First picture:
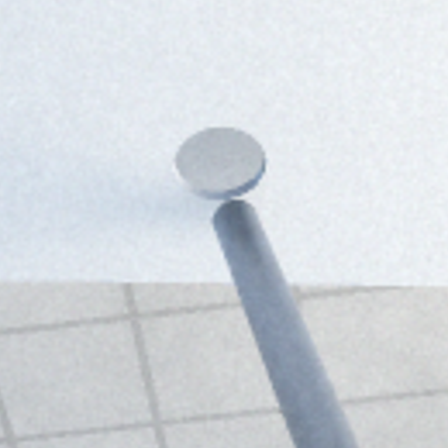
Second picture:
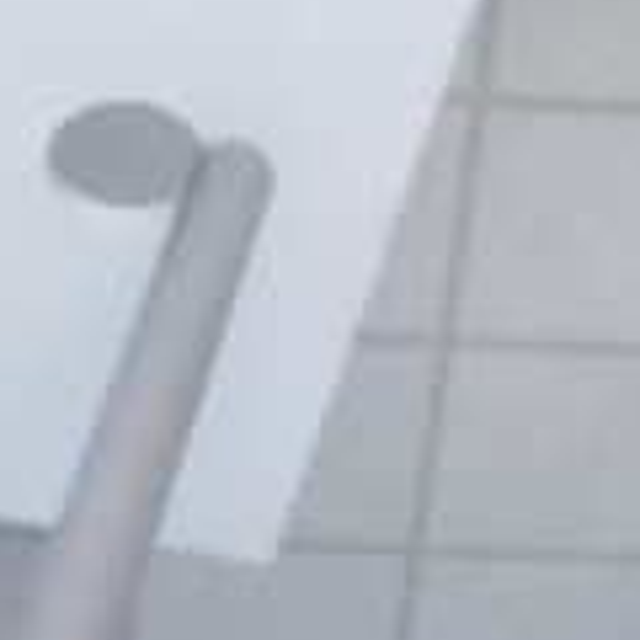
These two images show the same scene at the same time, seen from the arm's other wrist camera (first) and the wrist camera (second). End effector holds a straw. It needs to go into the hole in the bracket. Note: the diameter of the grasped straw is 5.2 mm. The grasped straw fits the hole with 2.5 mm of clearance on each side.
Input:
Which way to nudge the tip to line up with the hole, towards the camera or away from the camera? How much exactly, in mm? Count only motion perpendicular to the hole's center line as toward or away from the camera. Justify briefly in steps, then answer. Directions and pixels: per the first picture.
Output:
The first picture: tip at x=234, y=219, hole at x=220, y=164
The second picture: tip at x=234, y=175, hole at x=126, y=163
Let g be the gap along the axis, d the offset away from the first picture's camera, and s the offset to the right in the first picture
s ≈ 1.0 mm
In the first picture it looks 6.4 mm out along the axis: 0.61 g + 0.8 d = 6.4
In the second picture it looks 6.8 mm across the axis (right is positive): 1.0 d + 0.02 s = 6.8
Solving: g = 1.6 mm, d = 6.8 mm
So: Towards, 6.8 mm

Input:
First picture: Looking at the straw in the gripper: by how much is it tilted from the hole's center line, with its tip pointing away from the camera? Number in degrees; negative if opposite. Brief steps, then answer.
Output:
If it were straight, the straw would be seen about 40° from end-on
It's seen about 30° from end-on
Its rear end leans 40 - 30 = 10° towards the camera, so its tip points away from the camera
So: 10

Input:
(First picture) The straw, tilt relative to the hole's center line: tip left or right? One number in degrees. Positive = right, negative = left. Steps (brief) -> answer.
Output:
Tip at x=234, y=219
30 mm back along its center line: x=296, y=370
If it were straight, that would be at x=256, y=421
The difference has a component of 44.2 px right
At about 10.72 px/mm, that's 44.2 / 10.72 = 4.1 mm
Its rear end leans asin(4.1 / 30) = 8° that way, so its tip points left
So: -8
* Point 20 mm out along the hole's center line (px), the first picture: x=231, y=286
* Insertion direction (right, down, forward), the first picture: [-0.01, -0.63, 0.78]
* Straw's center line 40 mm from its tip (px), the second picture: x=93, y=563
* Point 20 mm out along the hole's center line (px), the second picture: x=113, y=380
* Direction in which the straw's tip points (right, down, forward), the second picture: [0.15, -0.47, 0.87]
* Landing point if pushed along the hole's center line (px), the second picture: x=234, y=159
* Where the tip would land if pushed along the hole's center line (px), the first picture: x=233, y=210

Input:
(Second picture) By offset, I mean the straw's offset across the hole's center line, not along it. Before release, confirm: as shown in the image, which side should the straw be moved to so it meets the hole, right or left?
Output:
Left

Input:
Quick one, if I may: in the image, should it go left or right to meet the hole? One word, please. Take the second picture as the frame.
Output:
left

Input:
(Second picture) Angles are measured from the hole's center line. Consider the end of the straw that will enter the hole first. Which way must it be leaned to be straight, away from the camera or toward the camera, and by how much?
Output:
Toward the camera, 9°

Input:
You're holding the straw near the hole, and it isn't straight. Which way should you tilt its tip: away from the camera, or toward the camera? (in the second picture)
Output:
toward
